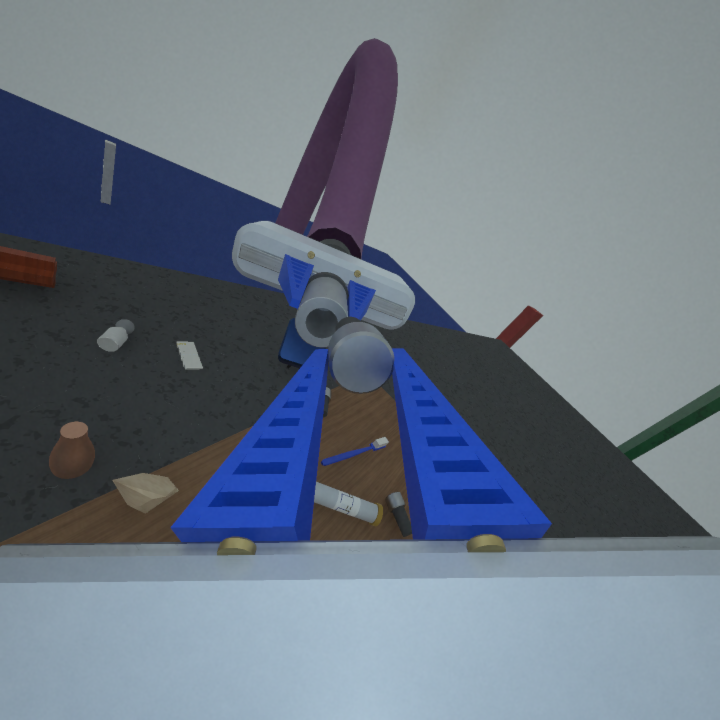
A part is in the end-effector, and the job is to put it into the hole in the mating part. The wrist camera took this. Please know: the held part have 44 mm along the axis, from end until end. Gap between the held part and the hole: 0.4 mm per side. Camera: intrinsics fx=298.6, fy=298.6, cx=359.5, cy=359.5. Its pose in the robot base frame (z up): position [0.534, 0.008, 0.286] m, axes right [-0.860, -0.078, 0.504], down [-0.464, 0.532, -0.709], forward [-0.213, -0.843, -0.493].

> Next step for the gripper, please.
Swing the part's rear end 3 deg to the left and 8 deg further from the camera, pivoting on its tip. Move the part 0.0131 m to the left and 0.0014 m further from the camera. Then slide it straight in.
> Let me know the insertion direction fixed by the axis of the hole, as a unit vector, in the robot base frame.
[0.08, -0.99, -0.14]
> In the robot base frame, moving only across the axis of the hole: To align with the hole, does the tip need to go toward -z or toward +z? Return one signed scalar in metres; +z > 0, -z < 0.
-0.0070
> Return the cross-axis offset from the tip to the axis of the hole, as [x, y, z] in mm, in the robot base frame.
[11.0, 1.9, -7.0]
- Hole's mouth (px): (321, 323)
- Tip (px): (349, 331)
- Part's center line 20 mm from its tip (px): (354, 343)
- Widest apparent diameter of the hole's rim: 32 px
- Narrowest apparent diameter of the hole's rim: 30 px
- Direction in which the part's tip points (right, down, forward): [-0.12, -0.33, 0.94]
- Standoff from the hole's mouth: 0.0123 m
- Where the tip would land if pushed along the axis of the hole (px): (349, 321)
